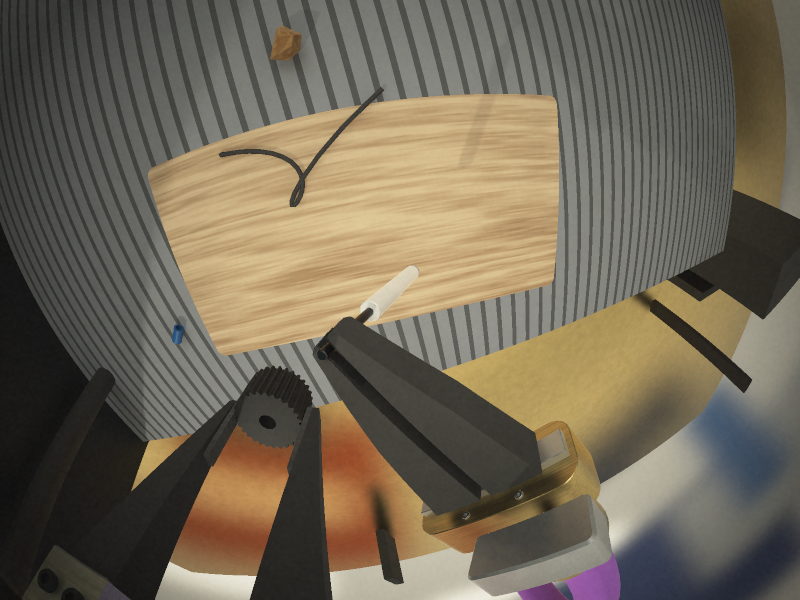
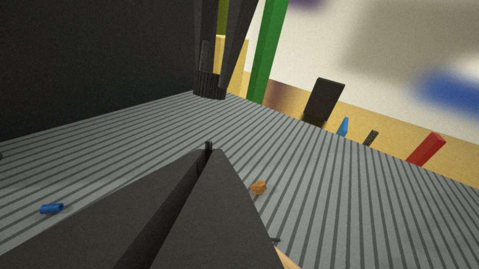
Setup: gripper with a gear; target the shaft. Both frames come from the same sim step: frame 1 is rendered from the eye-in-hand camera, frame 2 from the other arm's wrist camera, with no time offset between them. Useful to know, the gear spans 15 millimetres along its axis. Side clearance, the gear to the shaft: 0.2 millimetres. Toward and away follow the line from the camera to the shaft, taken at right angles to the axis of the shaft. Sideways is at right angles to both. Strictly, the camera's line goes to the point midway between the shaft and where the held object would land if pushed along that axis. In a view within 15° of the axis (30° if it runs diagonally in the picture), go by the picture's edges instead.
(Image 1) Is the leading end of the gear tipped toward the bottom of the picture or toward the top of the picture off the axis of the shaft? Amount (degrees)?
up, 13°
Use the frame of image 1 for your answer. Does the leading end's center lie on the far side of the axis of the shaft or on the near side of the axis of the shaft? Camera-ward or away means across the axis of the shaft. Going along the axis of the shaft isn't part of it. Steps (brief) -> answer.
Image 1: leading end at (281, 394), shaft at (321, 356)
Image 2: leading end at (209, 96), shaft at (208, 141)
Let g be the gap along the axis, d the offset away from image 1's camera, and s the offset downward in image 1
s ≈ 0.0 mm
In image 1 it looks 19.1 mm out along the axis: 0.64 g + 0.77 d = 19.1
In image 2 it looks 30.9 mm out along the axis: 0.99 g + 0.02 d - 0.16 s = 30.9
Solving: g = 31.2 mm, d = -1.2 mm
So: near side
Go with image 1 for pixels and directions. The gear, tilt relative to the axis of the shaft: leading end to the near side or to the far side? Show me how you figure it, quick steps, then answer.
If it were straight, the gear would be seen about 50° from end-on
It's seen about 39° from end-on
Its rear end leans 50 - 39 = 11° to the near side, so its leading end points to the far side
So: far side
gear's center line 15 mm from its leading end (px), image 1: (267, 421)
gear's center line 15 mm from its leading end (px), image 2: (212, 73)
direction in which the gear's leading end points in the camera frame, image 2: [-0.20, 0.93, 0.31]
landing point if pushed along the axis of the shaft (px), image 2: (210, 141)
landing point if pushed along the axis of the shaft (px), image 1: (323, 354)
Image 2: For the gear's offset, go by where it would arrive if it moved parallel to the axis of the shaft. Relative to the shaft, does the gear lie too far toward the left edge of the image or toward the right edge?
It lies too far toward the right edge.
